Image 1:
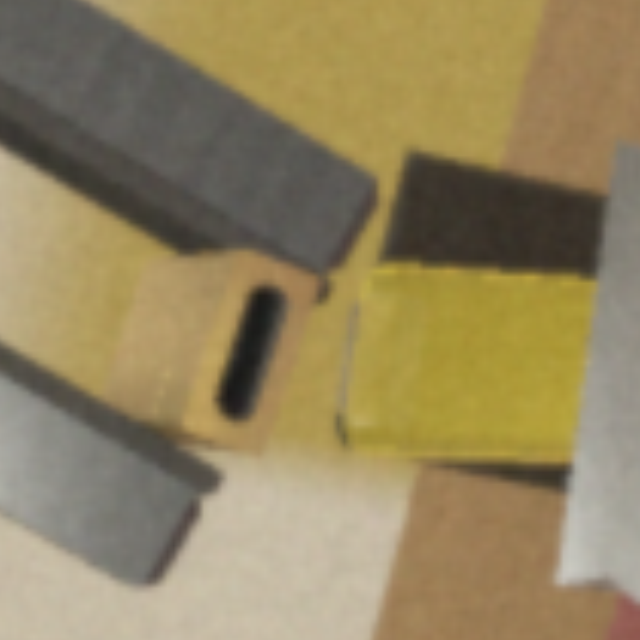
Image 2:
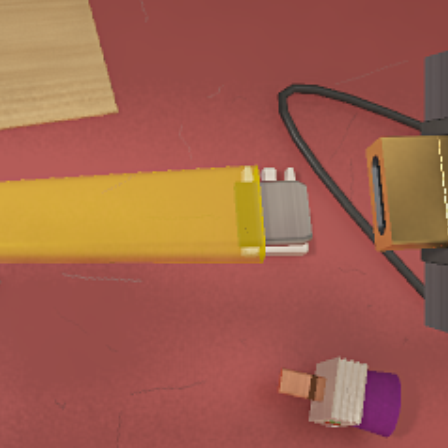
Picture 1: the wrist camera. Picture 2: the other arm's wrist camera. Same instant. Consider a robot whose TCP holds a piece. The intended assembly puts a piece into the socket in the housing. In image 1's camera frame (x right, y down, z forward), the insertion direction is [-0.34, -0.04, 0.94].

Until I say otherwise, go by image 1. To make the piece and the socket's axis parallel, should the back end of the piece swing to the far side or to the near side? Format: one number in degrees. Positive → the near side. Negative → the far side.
-0.2
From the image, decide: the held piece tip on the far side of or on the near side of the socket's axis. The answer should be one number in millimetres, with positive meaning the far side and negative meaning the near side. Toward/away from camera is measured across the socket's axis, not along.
+4.9
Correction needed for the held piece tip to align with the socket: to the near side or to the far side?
Near side
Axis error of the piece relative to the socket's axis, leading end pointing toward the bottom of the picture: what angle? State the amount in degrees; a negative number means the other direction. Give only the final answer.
-0.7
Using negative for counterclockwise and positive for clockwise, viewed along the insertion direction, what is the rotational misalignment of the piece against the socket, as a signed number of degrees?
-11.3°
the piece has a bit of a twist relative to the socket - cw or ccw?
ccw
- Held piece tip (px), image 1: (354, 360)
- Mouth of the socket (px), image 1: (251, 352)
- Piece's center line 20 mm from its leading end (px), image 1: (467, 365)
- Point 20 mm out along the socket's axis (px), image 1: (349, 353)
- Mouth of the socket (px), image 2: (378, 195)
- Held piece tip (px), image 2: (308, 212)
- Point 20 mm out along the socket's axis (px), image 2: (227, 200)
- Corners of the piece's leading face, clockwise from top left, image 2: (306, 182), (312, 237), (310, 242), (303, 187)
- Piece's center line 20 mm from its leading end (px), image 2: (159, 216)
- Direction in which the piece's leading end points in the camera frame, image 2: [0.98, -0.02, 0.18]
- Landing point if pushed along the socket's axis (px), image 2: (368, 209)
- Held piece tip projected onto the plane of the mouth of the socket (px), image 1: (313, 359)
